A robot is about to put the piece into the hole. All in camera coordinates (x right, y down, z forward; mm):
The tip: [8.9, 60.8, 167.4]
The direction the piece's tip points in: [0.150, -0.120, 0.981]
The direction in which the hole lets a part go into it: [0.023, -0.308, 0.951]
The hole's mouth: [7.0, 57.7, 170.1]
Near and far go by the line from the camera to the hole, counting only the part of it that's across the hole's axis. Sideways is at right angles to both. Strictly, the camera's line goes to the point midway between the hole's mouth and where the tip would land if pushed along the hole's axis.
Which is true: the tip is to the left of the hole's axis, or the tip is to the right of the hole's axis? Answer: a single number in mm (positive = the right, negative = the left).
2

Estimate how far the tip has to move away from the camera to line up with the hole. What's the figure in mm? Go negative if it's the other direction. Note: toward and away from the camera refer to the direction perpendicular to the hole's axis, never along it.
-2

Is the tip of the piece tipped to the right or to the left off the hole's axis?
right

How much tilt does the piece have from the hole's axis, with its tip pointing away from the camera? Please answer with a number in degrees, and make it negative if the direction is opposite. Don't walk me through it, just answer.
11
